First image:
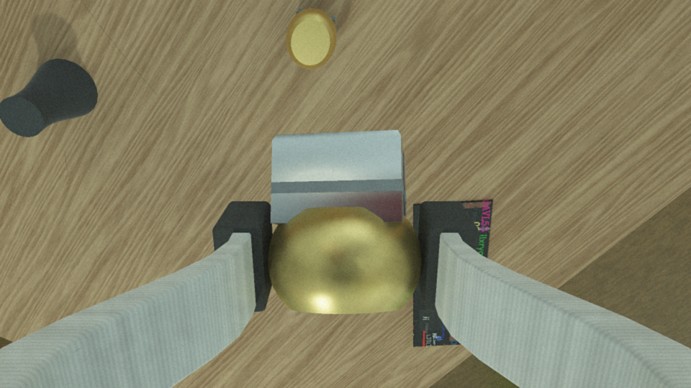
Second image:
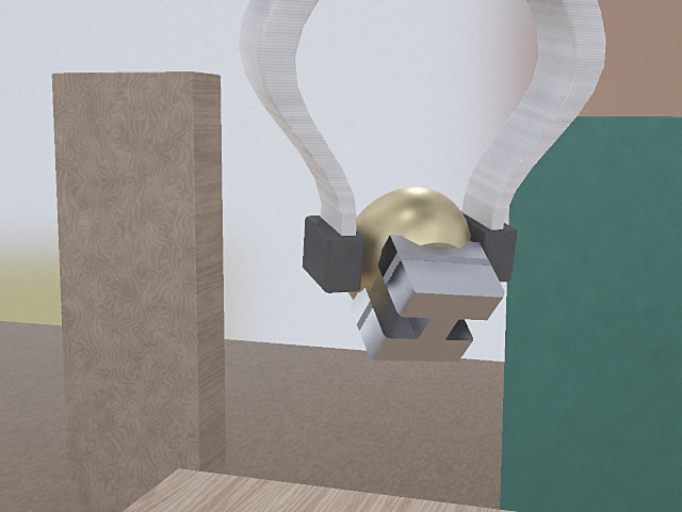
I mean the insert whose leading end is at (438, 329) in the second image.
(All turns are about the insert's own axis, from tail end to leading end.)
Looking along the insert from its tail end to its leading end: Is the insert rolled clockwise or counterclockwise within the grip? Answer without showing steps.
counterclockwise
